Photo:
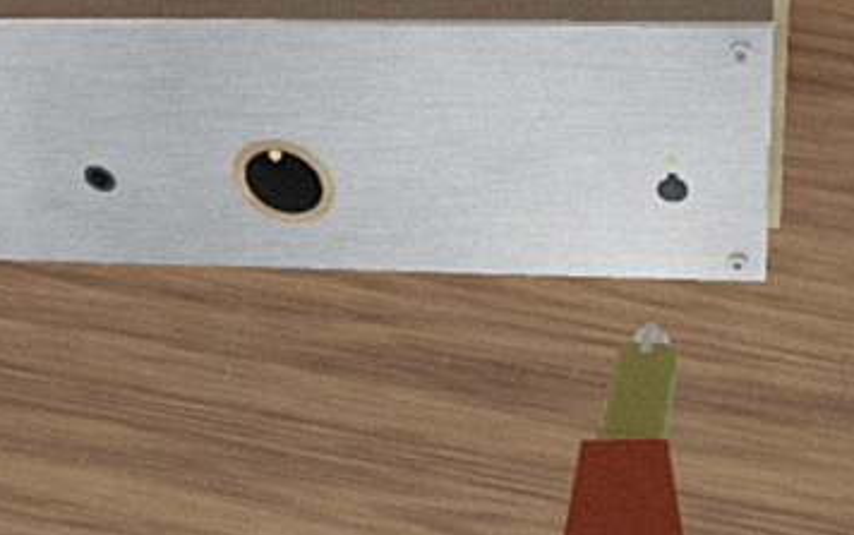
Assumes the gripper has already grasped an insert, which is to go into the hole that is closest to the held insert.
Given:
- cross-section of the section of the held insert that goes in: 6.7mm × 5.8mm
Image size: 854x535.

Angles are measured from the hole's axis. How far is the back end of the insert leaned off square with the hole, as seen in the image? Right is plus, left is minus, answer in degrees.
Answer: -2°

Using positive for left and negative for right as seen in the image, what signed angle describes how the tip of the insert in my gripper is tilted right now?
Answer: -2°

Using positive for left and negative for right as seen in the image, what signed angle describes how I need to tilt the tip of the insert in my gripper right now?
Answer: 2°

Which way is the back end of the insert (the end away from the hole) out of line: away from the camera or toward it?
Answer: Toward it

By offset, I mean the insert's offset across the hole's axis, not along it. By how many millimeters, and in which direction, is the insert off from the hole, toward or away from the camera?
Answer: 10.0 mm toward the camera

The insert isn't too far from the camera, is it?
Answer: No, it isn't.

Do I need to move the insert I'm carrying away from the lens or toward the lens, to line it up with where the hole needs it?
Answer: I need to move it away from the lens.
